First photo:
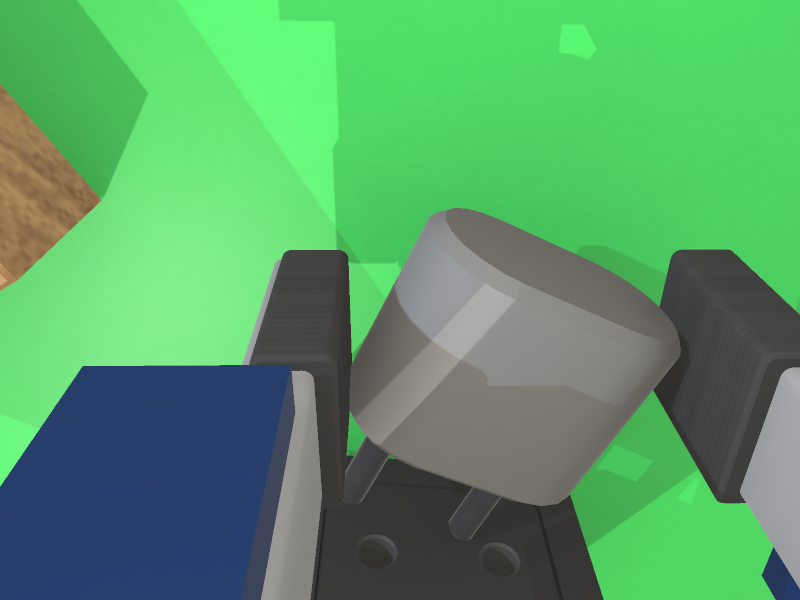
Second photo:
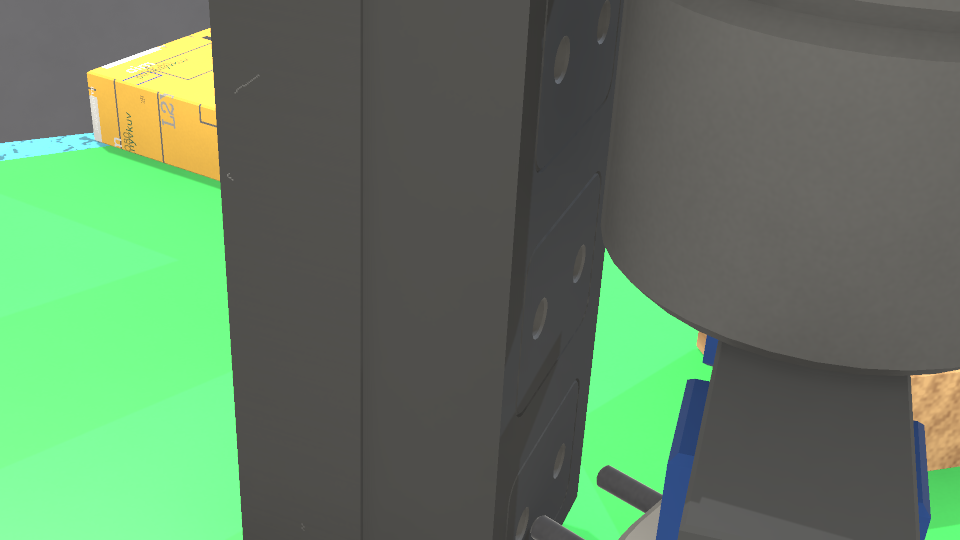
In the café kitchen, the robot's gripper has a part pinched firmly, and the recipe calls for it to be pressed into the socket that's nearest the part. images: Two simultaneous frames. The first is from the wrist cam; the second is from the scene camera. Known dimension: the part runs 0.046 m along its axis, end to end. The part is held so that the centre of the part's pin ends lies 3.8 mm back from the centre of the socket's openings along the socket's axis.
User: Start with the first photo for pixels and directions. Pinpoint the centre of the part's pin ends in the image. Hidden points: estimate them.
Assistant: (405, 513)

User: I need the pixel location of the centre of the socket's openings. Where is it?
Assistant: (438, 555)

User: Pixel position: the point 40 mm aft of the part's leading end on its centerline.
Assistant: (538, 309)

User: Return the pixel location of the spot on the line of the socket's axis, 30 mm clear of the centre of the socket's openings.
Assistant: (471, 399)

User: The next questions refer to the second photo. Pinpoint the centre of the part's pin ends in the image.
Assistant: (570, 499)

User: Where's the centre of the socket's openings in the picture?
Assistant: (541, 492)

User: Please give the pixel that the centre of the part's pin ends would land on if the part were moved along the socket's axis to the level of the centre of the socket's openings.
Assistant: (550, 493)

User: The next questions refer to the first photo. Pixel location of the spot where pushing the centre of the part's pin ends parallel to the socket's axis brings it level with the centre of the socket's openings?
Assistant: (402, 530)

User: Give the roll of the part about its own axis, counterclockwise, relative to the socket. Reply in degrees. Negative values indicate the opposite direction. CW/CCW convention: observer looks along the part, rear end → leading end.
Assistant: 0

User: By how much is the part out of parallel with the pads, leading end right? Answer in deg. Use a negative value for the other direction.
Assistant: -25

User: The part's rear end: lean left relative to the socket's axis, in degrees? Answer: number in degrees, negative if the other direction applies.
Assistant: -18

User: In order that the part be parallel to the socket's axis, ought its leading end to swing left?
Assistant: no

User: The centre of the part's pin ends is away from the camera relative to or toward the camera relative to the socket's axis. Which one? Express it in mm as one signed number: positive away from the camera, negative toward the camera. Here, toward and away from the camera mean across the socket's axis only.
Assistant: 3.2

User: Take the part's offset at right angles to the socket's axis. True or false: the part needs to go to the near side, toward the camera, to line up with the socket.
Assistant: True

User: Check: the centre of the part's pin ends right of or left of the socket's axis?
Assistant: left

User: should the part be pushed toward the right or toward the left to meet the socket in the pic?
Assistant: toward the right

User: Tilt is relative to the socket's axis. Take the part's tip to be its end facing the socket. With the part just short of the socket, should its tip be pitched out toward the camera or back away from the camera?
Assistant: Back away from the camera

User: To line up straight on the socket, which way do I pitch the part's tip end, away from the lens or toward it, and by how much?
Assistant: Away from the lens, 4°

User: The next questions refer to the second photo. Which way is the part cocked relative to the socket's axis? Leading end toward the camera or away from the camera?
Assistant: away

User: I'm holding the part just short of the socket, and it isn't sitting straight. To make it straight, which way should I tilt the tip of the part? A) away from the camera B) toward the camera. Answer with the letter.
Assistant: B
